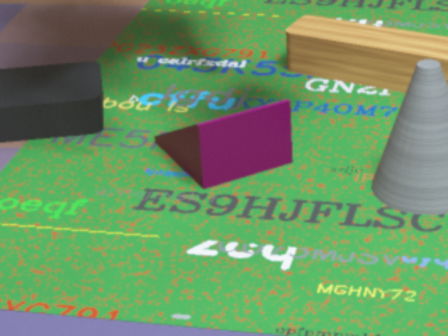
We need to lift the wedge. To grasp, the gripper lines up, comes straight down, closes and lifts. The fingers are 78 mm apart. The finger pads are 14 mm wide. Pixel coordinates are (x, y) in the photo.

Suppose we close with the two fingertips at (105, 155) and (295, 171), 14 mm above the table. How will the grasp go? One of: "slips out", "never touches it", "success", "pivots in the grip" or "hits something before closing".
slips out
